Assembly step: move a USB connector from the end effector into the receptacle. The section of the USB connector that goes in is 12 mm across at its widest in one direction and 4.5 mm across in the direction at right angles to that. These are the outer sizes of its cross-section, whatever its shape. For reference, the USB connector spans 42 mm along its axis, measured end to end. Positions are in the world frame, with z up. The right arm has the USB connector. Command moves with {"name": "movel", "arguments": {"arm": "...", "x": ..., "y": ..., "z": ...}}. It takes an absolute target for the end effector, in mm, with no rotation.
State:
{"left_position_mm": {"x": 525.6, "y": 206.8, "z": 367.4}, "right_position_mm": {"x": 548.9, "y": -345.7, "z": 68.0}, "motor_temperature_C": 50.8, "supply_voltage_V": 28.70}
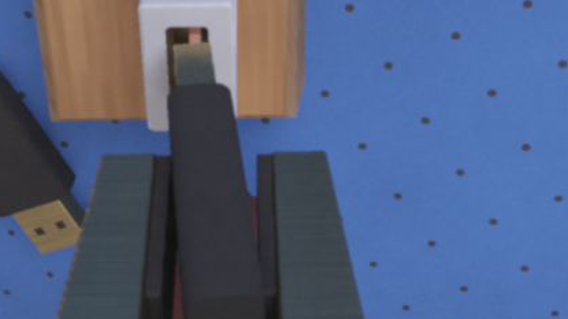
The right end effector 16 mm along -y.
{"name": "movel", "arguments": {"arm": "right", "x": 548.9, "y": -361.7, "z": 68.0}}

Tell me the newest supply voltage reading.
28.70 V
